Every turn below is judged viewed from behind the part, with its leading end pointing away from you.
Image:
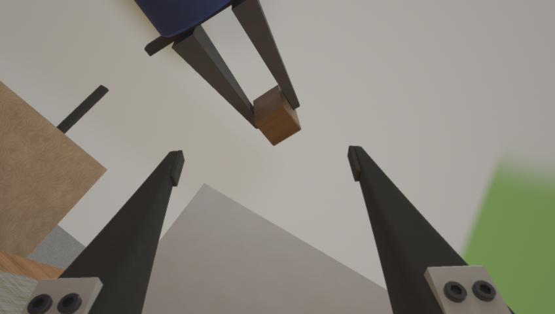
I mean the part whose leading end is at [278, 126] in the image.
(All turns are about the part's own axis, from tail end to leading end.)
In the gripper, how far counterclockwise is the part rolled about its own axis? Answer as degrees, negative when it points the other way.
-5

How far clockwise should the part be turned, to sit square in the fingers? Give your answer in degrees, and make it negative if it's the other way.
-5
